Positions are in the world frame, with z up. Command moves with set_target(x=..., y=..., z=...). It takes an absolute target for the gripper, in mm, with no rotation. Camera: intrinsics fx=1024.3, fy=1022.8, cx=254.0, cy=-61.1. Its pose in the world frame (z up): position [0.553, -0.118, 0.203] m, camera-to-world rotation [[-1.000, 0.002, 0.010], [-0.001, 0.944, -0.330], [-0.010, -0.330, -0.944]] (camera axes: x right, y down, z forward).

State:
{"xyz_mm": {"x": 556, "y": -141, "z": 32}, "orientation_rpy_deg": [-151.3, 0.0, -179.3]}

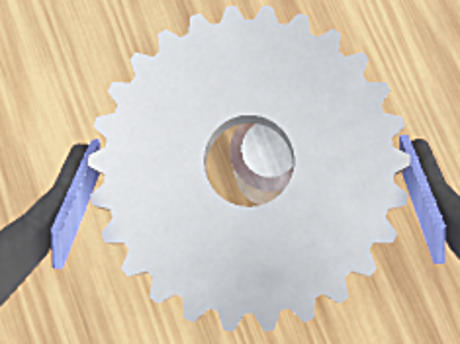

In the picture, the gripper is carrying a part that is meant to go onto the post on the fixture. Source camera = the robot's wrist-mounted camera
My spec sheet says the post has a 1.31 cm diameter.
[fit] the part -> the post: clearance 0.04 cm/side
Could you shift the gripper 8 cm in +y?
set_target(x=556, y=-61, z=32)
